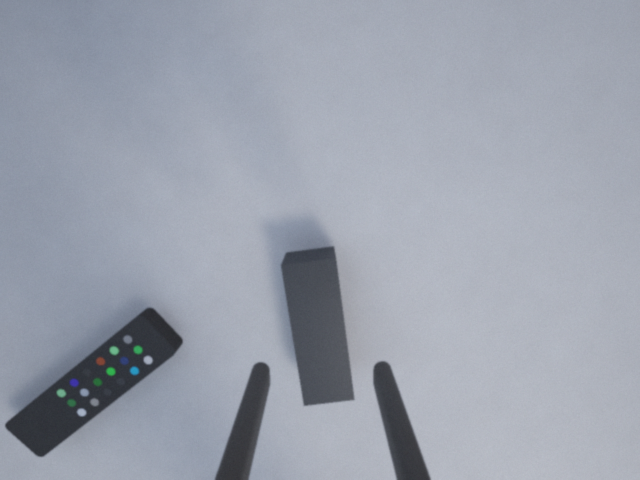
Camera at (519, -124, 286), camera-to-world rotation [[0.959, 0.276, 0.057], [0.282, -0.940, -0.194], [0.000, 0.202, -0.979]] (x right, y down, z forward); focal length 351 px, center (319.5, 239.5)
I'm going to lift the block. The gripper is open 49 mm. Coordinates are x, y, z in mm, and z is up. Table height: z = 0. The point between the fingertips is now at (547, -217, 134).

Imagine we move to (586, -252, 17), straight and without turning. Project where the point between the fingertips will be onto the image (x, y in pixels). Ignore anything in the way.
(354, 342)

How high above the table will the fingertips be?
17 mm

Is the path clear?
No
